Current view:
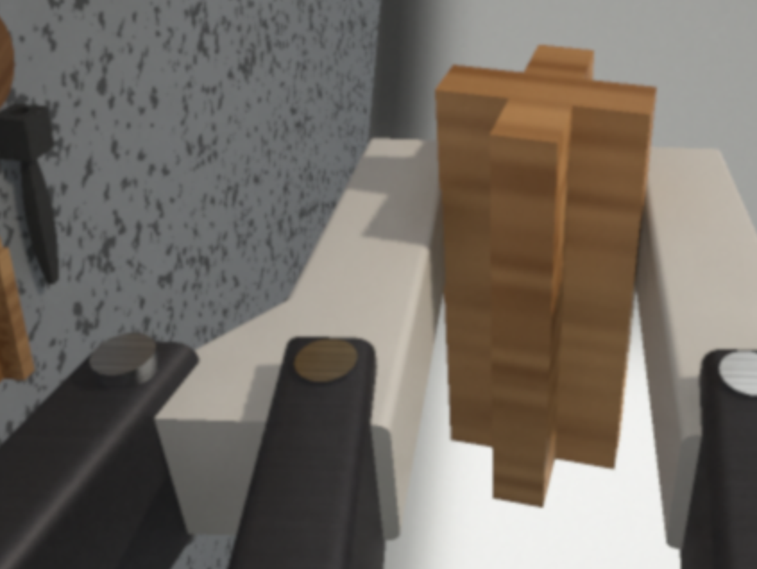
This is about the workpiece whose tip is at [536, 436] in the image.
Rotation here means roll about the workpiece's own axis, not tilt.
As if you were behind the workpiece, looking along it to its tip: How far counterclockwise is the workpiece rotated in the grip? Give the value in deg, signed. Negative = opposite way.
-11
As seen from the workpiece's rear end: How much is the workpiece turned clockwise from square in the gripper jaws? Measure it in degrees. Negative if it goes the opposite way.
11
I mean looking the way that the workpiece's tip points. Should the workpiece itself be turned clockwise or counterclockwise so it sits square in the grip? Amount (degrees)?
11 degrees counterclockwise
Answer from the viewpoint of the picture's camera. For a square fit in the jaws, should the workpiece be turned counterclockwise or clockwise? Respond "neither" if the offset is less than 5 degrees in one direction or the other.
Counterclockwise
